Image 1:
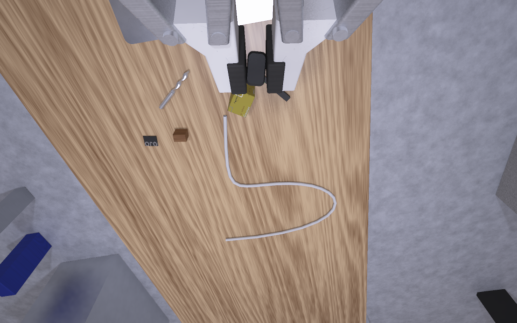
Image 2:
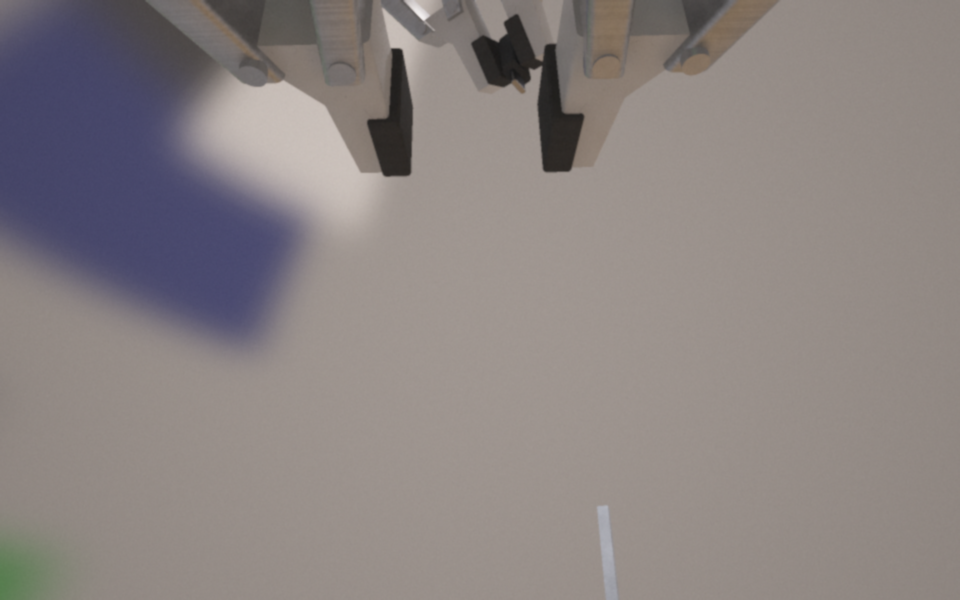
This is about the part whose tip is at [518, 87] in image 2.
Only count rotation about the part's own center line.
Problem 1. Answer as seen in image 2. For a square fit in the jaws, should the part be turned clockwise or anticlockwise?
Clockwise
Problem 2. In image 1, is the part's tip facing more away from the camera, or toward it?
Away
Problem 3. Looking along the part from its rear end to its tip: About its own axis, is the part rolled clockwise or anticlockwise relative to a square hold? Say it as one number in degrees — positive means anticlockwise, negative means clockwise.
-6.5
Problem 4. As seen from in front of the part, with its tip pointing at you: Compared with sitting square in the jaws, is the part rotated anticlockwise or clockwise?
Anticlockwise
